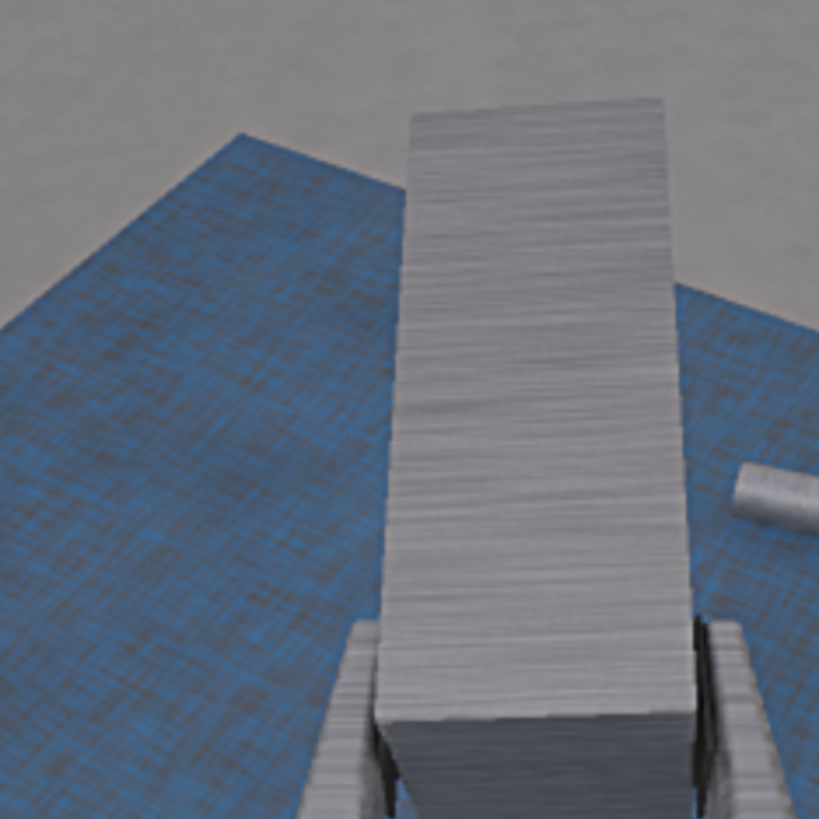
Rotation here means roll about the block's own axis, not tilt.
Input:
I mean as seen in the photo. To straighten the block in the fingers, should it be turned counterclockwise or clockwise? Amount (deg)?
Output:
clockwise, 4 degrees

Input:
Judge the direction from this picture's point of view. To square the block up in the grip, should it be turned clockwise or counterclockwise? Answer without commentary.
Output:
clockwise
